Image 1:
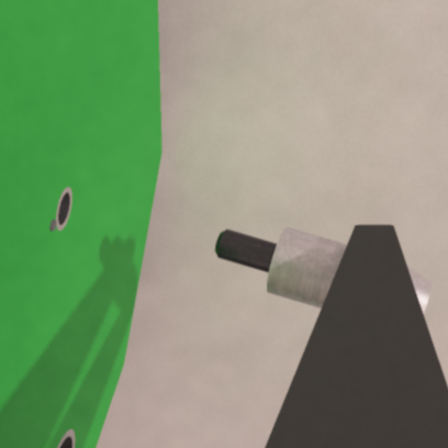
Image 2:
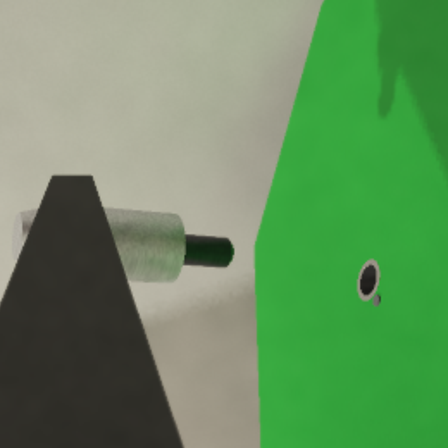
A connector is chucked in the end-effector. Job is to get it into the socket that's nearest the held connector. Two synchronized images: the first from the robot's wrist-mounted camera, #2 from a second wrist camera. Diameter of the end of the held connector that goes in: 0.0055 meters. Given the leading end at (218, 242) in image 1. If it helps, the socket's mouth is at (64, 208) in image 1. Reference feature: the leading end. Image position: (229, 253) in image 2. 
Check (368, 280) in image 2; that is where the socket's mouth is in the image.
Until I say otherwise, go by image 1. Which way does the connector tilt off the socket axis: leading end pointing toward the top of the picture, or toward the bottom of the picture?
Up
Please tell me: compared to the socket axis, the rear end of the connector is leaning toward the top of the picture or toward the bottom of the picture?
Down
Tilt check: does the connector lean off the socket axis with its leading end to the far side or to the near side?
Far side
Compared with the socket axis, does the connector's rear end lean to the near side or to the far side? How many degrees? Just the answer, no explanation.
8° to the near side
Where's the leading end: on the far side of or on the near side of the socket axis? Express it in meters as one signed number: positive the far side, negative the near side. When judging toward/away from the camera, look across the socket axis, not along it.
0.000
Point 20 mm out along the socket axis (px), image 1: (179, 234)
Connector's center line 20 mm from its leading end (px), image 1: (326, 274)
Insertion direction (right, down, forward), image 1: [-0.97, -0.21, -0.12]
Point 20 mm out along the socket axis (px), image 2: (266, 260)
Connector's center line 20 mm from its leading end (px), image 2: (122, 244)
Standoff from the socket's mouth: 0.027 m
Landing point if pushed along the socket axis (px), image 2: (368, 279)
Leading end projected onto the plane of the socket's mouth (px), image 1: (64, 208)
